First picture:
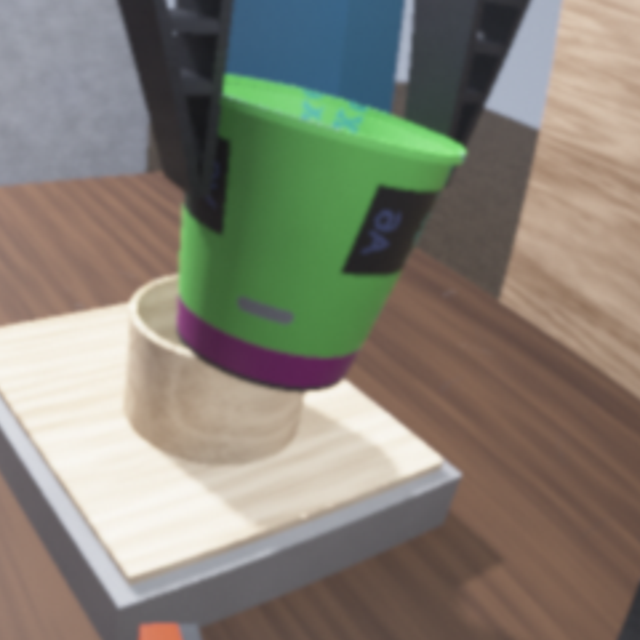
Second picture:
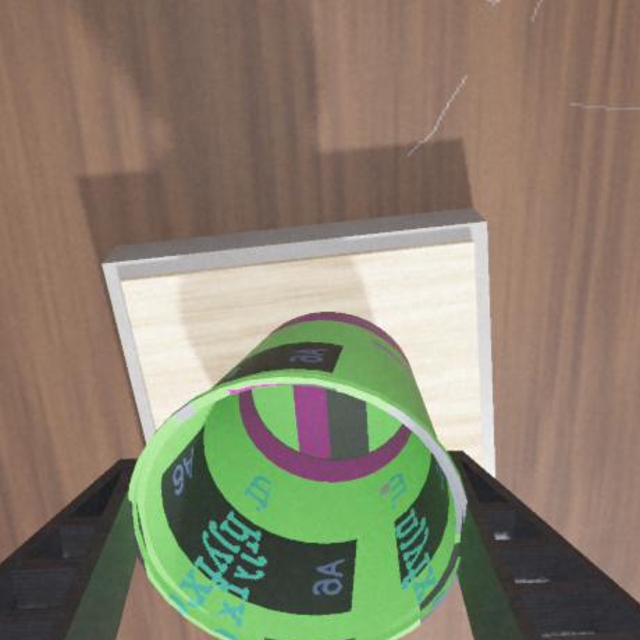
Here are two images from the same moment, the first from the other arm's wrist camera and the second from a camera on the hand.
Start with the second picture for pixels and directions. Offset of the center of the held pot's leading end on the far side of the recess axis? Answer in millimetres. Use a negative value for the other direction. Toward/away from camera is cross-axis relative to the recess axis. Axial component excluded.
-24.7
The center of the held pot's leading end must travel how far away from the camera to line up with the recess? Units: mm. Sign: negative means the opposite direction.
24.7
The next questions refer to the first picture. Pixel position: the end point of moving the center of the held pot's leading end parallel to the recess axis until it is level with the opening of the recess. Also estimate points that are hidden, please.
(259, 360)
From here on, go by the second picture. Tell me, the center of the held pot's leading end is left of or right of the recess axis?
right
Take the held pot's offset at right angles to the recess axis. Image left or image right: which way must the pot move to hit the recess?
Image left
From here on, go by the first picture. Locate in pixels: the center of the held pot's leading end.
(261, 346)
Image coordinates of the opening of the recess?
(225, 313)
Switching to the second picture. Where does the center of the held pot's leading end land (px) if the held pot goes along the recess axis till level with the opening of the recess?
(331, 383)
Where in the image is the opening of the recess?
(320, 463)
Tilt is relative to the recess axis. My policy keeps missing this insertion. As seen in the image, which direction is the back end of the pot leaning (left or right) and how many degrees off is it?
Left, 9 degrees
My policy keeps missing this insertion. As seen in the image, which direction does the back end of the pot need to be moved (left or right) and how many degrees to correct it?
Right, 9 degrees
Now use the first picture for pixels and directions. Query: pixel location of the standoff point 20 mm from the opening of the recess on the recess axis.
(233, 245)
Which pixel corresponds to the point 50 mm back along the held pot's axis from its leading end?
(315, 151)
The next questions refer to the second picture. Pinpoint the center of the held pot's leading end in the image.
(331, 389)
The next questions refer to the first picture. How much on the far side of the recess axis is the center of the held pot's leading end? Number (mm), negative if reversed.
-22.7
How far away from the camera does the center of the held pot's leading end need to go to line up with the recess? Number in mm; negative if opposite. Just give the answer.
22.7
